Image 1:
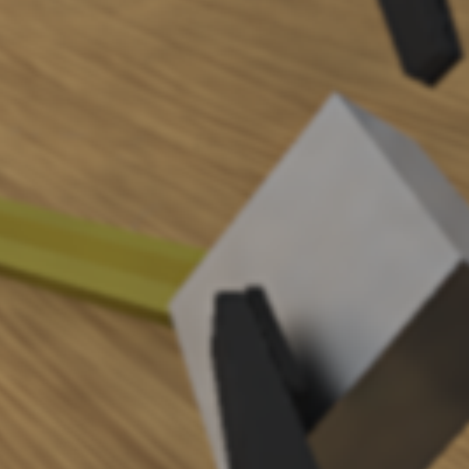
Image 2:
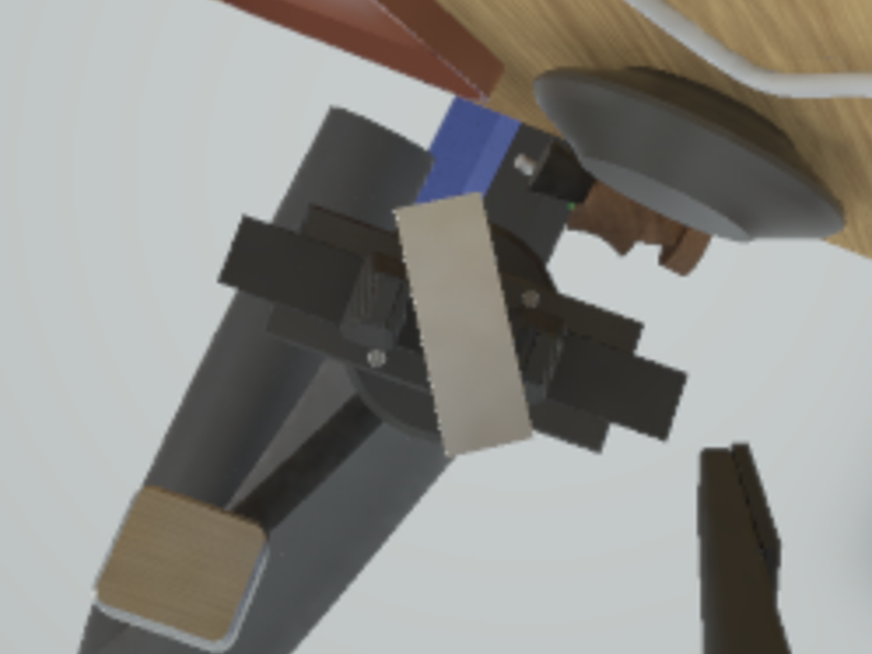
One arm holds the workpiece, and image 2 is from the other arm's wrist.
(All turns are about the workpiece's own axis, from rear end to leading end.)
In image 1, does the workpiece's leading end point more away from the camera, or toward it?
Away
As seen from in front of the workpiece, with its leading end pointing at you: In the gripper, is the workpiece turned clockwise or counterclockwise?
Counterclockwise
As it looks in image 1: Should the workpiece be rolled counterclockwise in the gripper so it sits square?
Yes
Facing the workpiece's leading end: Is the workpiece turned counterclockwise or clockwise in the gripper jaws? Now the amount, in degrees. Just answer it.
Counterclockwise, 32 degrees
